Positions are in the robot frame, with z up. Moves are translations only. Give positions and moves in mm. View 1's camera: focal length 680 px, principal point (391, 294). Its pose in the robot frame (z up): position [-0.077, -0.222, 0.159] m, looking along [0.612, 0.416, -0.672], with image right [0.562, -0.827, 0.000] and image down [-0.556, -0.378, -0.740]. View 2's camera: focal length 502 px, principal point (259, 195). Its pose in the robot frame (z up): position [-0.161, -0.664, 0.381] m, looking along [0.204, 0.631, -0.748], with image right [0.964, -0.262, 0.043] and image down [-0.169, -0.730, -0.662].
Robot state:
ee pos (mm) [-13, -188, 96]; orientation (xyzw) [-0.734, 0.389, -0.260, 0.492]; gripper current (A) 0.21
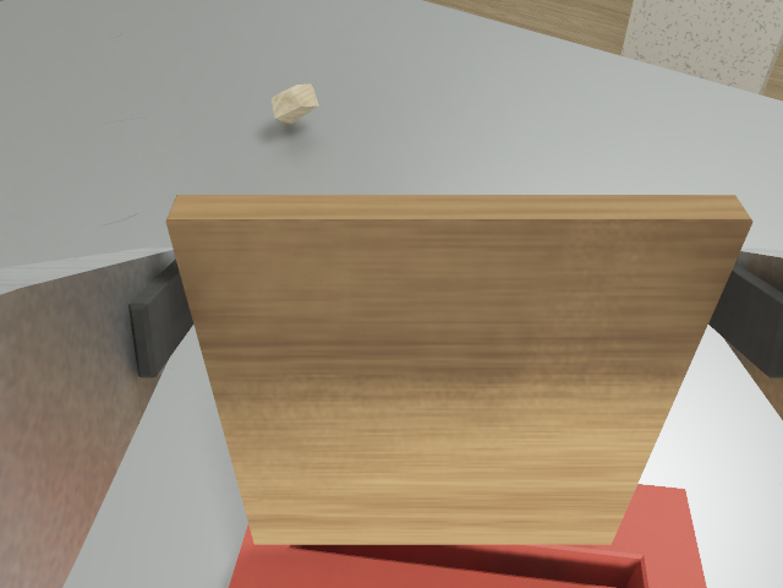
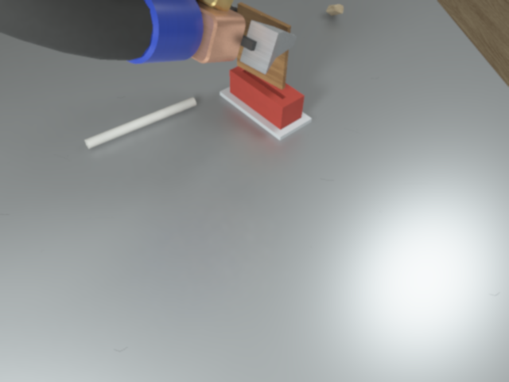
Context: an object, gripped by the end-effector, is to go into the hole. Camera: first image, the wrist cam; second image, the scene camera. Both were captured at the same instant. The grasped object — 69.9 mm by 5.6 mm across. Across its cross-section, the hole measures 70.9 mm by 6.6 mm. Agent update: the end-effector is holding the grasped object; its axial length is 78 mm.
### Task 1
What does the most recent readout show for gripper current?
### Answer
0.21 A

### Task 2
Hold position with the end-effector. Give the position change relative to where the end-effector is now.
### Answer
[0, 0, 0]
